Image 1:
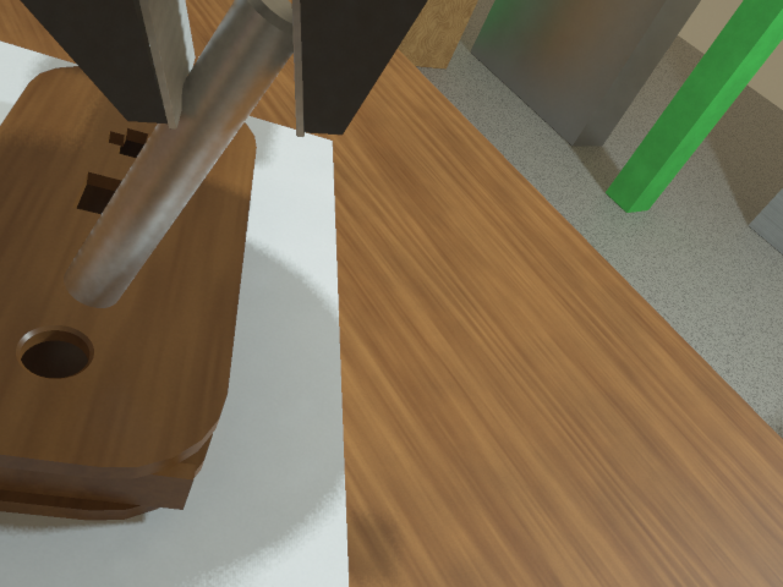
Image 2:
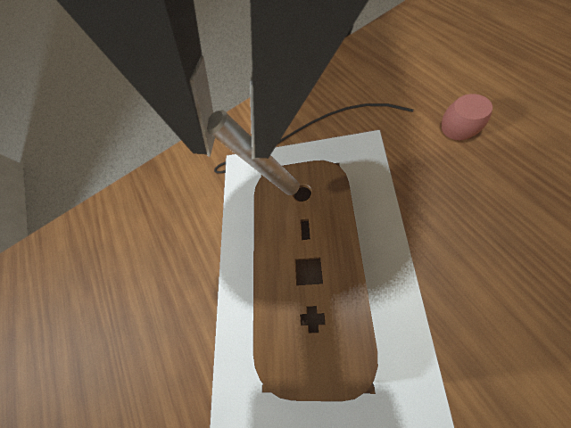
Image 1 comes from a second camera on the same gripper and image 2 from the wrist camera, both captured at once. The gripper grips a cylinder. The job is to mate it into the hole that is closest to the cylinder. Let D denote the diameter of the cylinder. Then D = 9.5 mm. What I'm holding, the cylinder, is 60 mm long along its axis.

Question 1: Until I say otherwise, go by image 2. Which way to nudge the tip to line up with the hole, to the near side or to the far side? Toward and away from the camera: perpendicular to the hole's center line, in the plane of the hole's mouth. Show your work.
Image 2: tip at (292, 188), hole at (302, 192)
Image 1: tip at (90, 289), hole at (55, 351)
Let g be the gap along the axis, d the offset away from image 2's camera, and s the offset to the right in image 2
s ≈ -4.4 mm
In image 2 it looks 4.0 mm out along the axis: 0.46 g + 0.89 d + 0.03 s = 4.0
In image 1 it looks 10.7 mm out along the axis: 0.64 g - 0.77 d - 0.03 s = 10.7
Solving: g = 13.6 mm, d = -2.4 mm
=> Far side

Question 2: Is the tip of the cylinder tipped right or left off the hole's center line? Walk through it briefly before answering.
Tip at (292, 188)
50 mm back along its center line: (232, 135)
If it were straight, that would be at (268, 123)
The difference has a component of 38.9 px left
At about 2.68 px/mm, that's 38.9 / 2.68 = 14.5 mm
Its rear end leans asin(14.5 / 50) = 17° that way, so its tip points right
=> Right
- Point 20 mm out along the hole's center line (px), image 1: (63, 270)
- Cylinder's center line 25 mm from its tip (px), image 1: (156, 189)
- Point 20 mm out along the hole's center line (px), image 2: (297, 176)
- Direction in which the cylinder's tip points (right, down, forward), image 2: [0.48, 0.30, 0.82]
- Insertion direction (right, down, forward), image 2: [0.20, 0.36, 0.91]
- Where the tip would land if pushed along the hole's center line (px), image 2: (296, 198)
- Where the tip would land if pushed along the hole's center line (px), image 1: (83, 341)
